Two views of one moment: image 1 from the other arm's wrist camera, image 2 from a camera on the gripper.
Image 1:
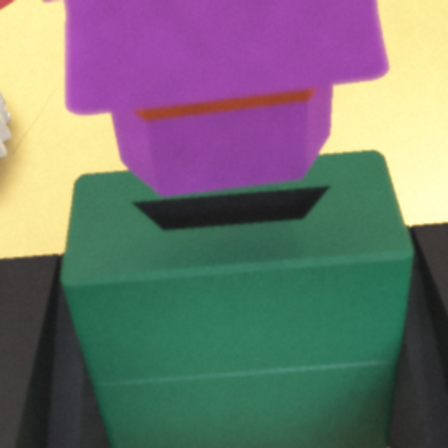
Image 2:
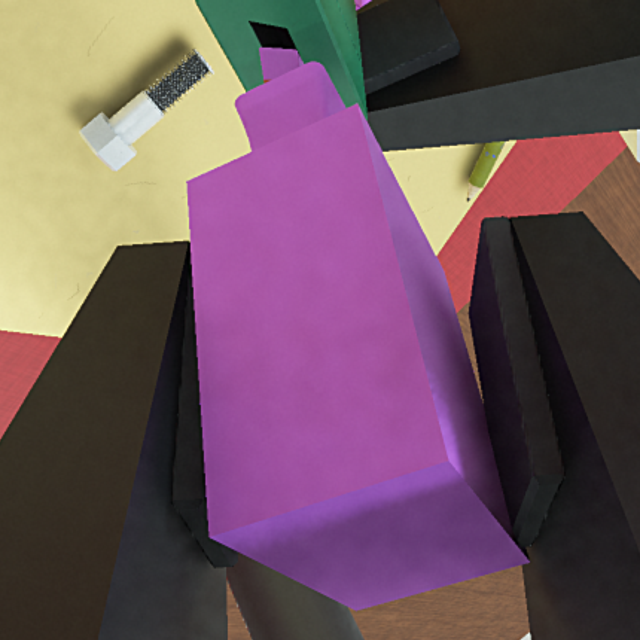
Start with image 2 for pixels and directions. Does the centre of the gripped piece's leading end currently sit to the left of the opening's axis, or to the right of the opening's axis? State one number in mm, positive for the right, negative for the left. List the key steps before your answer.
Tip at (300, 86), opening at (288, 67)
Gap along the axis ≈ 4.0 mm
Pushed straight in, it lands at (299, 63)
Its miss has a component of 11.1 px to the right
Scale that way ≈ 8.68 px/mm
Offset = 11.1 / 8.68 = 1.3 mm
Answer: 1.3

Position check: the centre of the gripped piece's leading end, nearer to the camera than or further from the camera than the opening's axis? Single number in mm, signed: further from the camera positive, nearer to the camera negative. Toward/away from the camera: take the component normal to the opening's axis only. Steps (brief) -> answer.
Image 2: tip at (300, 86), opening at (288, 67)
Image 1: tip at (229, 171), opening at (232, 209)
Let g be the gap along the axis, d the offset away from image 2's camera, and s the offset to the right in image 2
s ≈ 1.3 mm
In image 2 it looks 2.1 mm out along the axis: 0.62 g + 0.79 d - 0.01 s = 2.1
In image 1 it looks 0.0 mm across the axis (right is positive): -0.94 d - 0.35 s = 0.0
Solving: g = 4.0 mm, d = -0.5 mm
Answer: -0.5

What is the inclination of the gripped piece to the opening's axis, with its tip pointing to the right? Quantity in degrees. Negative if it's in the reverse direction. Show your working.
Tip at (300, 86)
50 mm back along its center line: (382, 497)
If it were straight, that would be at (319, 513)
The difference has a component of 61.6 px to the right
At about 12.79 px/mm, that's 61.6 / 12.79 = 4.8 mm
Its rear end leans asin(4.8 / 50) = 6° that way, so its tip points to the left
Answer: -6

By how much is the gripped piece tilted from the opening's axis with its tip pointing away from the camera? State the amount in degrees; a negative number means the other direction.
2

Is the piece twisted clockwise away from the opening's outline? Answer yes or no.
No
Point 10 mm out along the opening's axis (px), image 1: (221, 73)
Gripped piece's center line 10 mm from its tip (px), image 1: (218, 28)
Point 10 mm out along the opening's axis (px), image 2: (290, 127)
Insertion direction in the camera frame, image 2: [-0.06, -0.86, 0.51]
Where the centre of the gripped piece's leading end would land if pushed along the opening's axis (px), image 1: (233, 221)

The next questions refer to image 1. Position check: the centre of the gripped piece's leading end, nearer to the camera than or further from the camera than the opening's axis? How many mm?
1.4 mm nearer

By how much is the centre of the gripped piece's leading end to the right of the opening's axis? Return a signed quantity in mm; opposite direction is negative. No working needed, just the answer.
0.0
